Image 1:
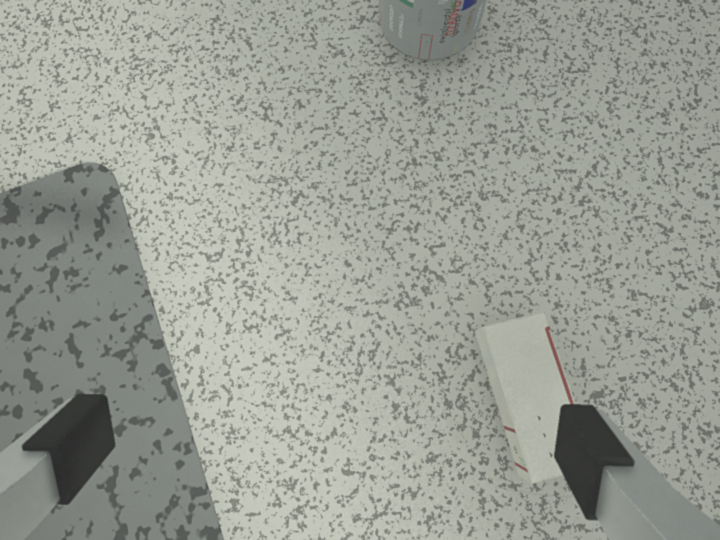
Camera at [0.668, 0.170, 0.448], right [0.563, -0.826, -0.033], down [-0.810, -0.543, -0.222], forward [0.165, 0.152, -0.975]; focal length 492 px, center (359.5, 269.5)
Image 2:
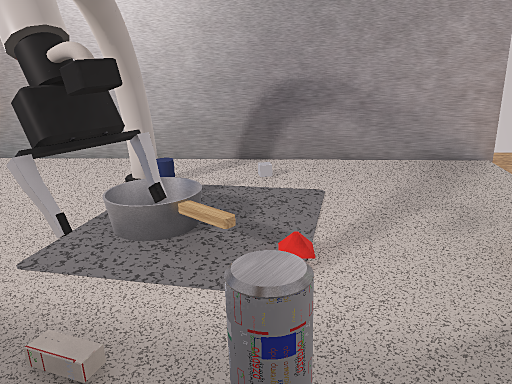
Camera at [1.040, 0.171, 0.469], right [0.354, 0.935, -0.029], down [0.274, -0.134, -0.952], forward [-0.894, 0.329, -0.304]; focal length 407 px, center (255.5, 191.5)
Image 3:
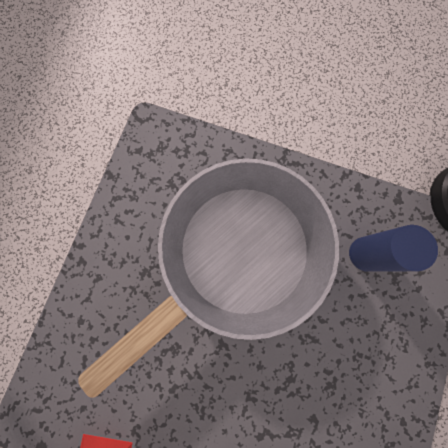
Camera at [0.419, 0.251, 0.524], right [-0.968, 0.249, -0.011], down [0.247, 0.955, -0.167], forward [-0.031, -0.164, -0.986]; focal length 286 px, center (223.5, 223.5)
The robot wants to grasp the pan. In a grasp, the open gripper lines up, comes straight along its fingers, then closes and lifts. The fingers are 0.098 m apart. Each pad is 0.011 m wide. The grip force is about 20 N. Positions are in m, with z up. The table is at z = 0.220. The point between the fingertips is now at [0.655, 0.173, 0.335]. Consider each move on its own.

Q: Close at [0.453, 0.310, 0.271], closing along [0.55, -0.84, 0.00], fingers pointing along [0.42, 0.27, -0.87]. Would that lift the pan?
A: No.

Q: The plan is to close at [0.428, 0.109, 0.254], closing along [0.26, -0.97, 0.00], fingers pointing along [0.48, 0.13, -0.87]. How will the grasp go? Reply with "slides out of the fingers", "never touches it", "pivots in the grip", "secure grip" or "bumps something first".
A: bumps something first

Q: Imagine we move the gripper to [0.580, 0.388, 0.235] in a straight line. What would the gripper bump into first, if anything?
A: Nothing

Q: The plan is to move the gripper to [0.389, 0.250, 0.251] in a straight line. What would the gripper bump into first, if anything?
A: The pan

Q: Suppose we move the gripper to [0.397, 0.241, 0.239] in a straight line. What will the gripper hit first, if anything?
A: The pan

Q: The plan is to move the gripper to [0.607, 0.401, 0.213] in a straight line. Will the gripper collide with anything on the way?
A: Yes.
